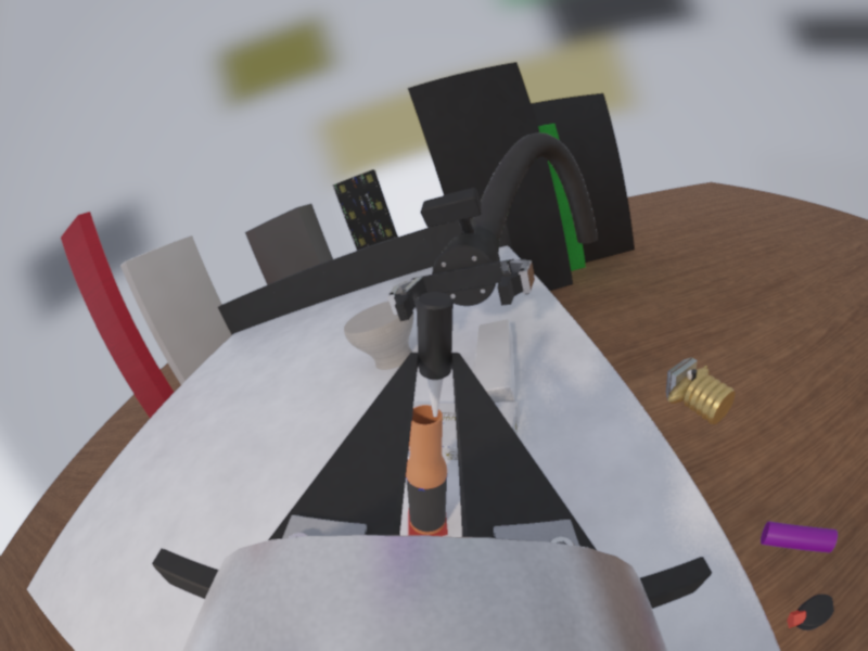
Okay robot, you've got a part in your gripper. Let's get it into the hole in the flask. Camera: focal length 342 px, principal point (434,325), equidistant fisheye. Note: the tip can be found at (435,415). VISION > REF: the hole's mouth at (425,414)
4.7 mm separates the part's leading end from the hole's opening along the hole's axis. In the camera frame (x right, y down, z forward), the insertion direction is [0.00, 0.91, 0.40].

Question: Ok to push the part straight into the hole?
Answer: No. Tilt the part's back end 6° away from the viewer, pivoting on its tip. Shift the part 5.4 mm to the left and 6.6 mm away from the viewer. Then guide it straight in.
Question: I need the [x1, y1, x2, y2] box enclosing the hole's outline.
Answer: [410, 405, 440, 424]
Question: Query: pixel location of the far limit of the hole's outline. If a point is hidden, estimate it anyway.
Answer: (425,405)
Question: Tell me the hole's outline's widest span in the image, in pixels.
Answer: 30 px
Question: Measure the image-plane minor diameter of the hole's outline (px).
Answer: 19 px
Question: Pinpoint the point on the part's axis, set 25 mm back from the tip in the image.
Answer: (435,379)
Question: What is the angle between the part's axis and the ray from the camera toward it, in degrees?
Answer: 45°
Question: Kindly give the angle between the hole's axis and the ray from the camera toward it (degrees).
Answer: 51°
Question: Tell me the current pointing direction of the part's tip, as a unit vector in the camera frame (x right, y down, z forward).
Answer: [0.01, 0.86, 0.50]
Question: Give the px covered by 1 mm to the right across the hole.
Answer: 1.8
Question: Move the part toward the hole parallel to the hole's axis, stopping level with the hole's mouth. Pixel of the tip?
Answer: (435,422)
